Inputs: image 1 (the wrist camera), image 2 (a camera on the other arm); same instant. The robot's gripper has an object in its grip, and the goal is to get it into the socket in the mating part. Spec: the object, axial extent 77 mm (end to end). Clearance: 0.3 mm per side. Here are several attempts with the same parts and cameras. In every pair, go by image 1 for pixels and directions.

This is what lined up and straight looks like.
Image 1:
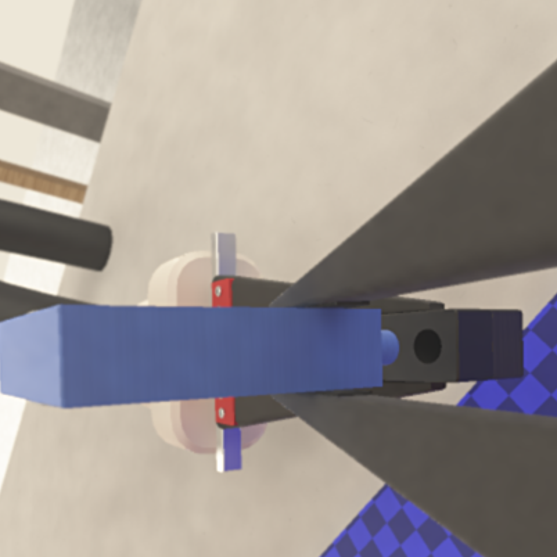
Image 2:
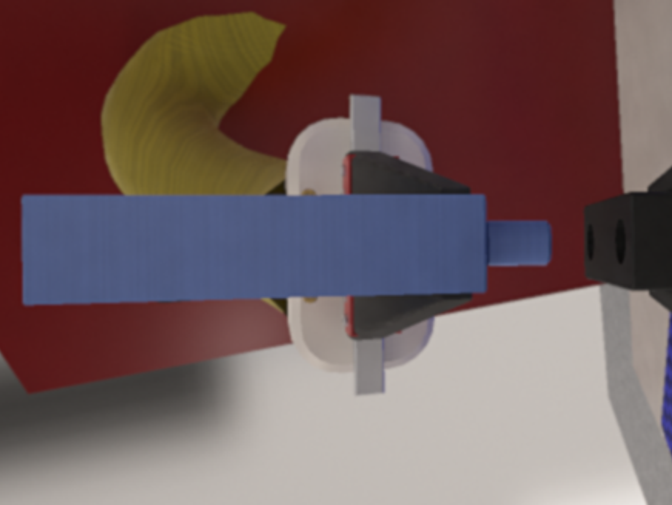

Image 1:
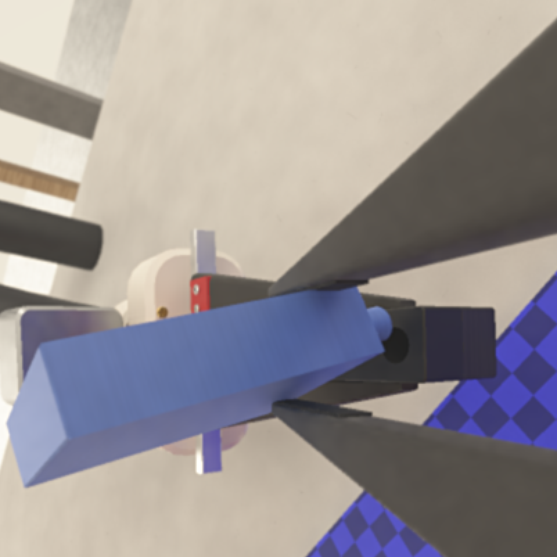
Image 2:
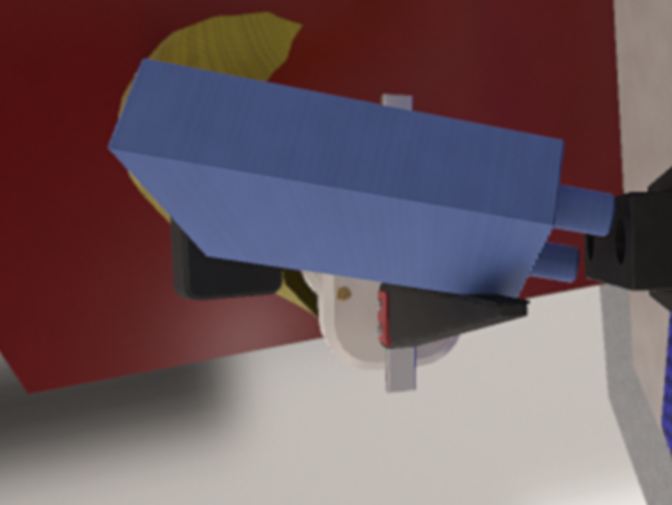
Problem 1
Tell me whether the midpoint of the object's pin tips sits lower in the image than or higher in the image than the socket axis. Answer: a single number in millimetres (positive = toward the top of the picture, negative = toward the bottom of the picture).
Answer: 0.2
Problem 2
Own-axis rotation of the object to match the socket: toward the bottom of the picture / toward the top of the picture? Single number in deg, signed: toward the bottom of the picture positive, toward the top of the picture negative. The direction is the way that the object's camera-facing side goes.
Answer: 20

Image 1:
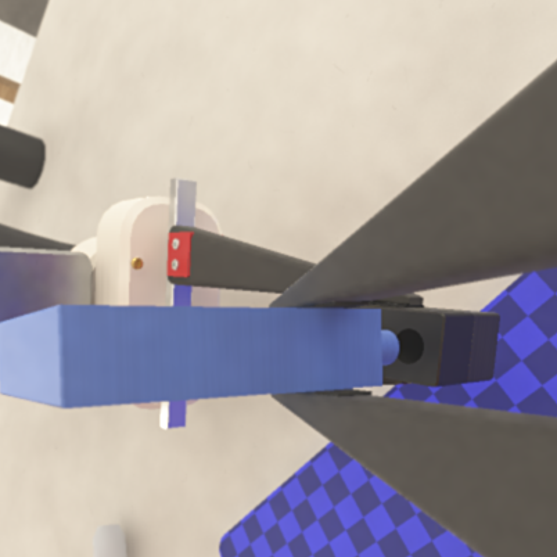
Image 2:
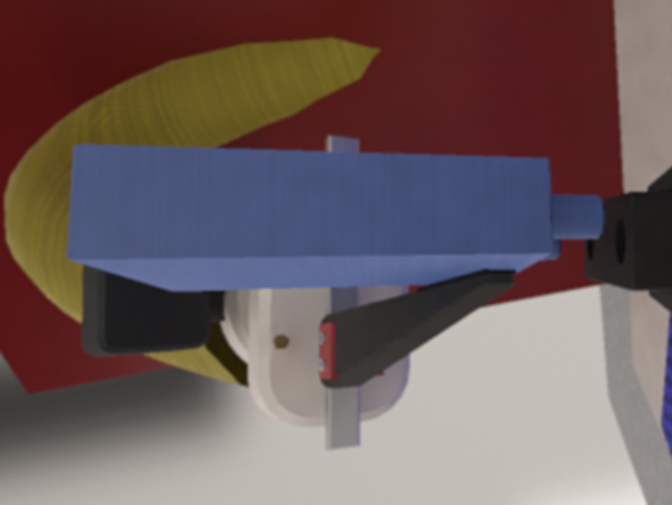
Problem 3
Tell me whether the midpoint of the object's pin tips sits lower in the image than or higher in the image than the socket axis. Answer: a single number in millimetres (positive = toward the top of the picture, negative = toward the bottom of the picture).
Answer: -2.2
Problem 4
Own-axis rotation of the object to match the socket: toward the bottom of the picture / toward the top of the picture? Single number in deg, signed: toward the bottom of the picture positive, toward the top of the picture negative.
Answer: 9

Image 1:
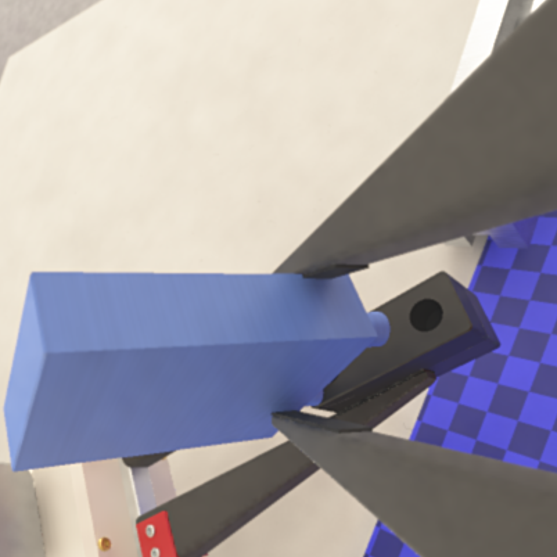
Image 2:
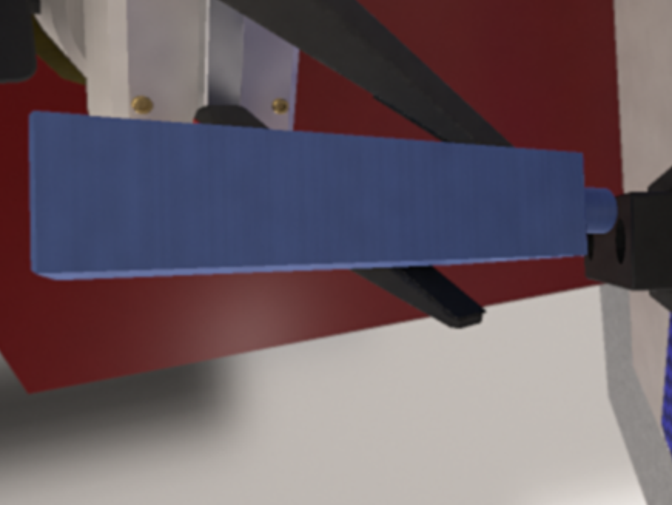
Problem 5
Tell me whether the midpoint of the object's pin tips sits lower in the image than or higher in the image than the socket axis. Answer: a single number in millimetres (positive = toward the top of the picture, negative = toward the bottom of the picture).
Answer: -6.8
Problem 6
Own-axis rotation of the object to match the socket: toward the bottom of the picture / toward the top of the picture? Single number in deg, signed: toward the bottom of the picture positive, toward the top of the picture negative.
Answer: 3

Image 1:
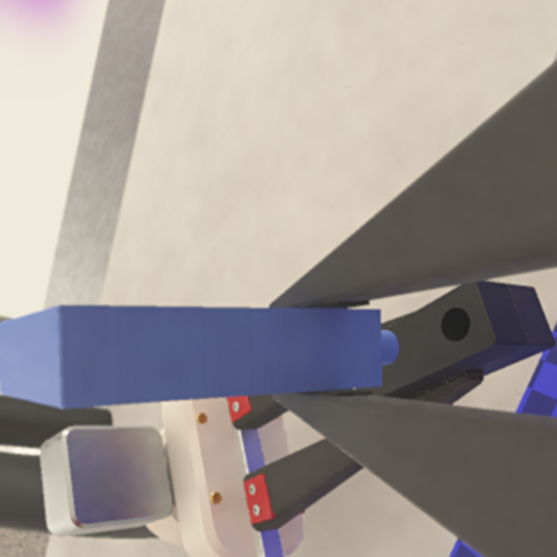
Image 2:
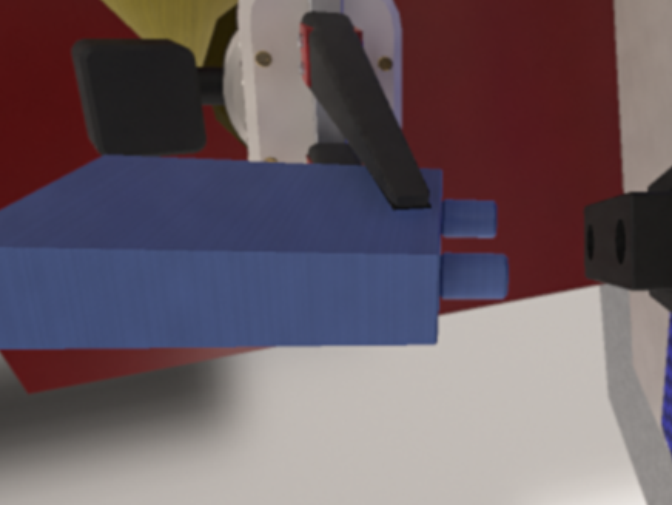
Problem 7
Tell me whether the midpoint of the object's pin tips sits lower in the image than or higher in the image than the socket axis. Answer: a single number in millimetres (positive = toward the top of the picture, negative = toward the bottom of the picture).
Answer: -0.8
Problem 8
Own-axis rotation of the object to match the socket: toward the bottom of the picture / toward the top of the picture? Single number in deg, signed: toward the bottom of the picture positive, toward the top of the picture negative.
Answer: -21

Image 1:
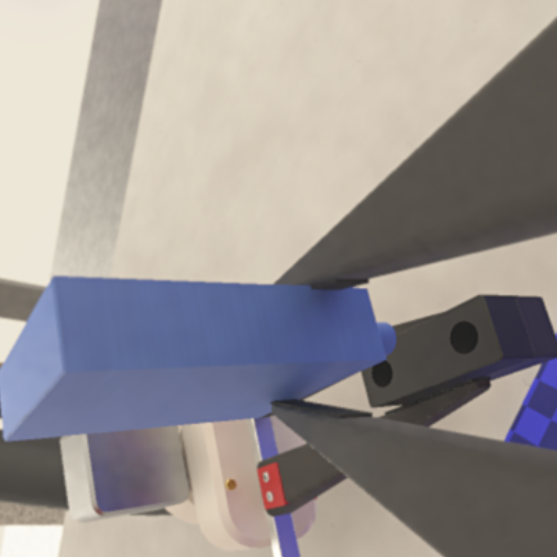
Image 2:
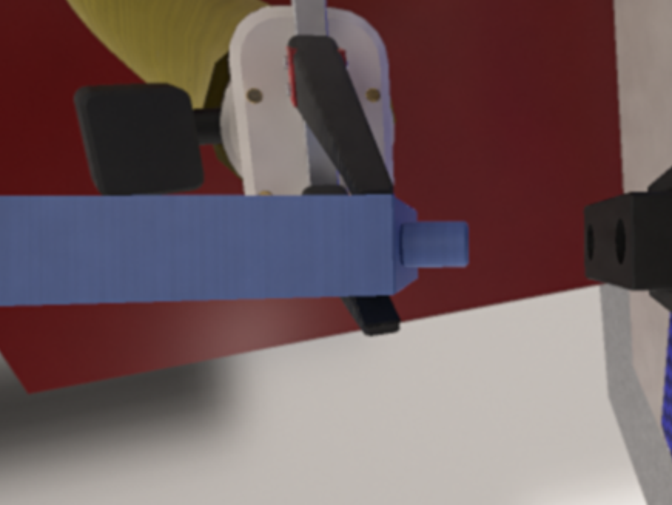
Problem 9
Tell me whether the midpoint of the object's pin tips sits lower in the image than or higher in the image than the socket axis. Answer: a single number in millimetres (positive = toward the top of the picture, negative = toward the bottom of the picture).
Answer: 0.0
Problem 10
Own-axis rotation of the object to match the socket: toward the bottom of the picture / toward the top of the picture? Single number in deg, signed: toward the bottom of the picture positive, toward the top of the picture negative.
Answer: 0
